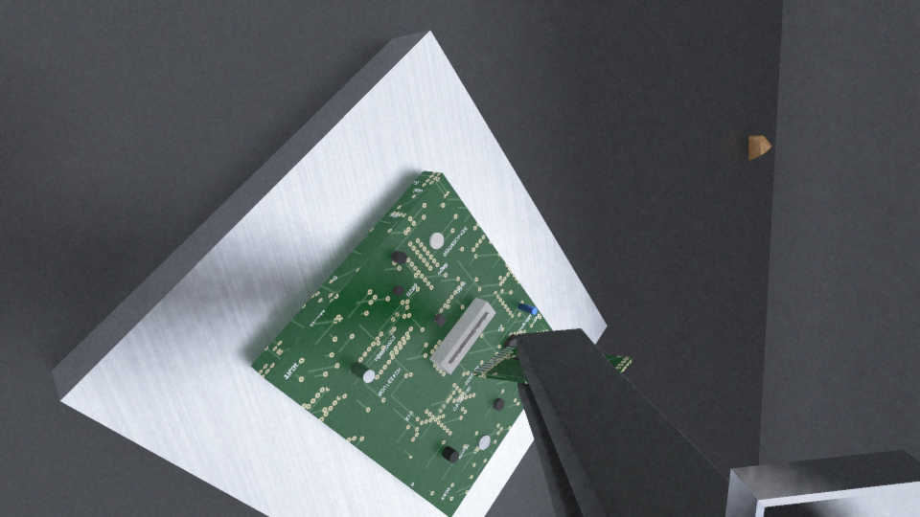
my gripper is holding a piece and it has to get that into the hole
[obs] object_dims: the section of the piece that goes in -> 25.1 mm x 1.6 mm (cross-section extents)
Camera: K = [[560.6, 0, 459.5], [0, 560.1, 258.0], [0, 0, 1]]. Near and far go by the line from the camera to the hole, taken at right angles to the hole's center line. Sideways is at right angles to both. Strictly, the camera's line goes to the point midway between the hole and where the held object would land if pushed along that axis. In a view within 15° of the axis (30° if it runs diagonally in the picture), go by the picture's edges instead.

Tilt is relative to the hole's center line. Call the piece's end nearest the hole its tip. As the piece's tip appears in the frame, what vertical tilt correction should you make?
Tip tilted up
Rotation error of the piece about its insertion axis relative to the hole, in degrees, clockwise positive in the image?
+35
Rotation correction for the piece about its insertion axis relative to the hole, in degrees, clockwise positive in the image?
-35
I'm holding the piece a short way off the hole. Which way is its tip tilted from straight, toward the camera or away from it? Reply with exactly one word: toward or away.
toward
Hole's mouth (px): [469, 337]
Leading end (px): [491, 360]
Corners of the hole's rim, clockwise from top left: [486, 311], [488, 314], [451, 364], [448, 362]
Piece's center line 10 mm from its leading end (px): [514, 362]
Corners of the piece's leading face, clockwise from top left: [472, 371], [508, 345], [508, 349], [472, 375]
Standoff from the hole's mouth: 13.8 mm
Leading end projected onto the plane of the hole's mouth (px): [467, 349]
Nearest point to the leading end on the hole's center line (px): [493, 347]
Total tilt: 17°
